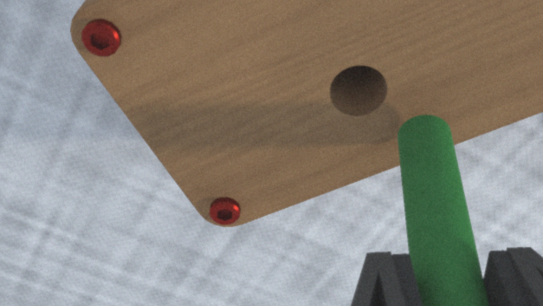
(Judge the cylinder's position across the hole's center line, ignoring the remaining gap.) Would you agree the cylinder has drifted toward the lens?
No
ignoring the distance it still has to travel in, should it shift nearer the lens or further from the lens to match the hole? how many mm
nearer the lens, 9.8 mm
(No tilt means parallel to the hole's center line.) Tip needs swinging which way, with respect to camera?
Away from the camera.
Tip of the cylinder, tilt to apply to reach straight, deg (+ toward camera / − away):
-3°
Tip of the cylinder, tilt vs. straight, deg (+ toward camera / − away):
3°
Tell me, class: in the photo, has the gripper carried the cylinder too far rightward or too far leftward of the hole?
It has carried it too far rightward.
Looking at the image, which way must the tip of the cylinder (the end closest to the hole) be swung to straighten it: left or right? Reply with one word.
left
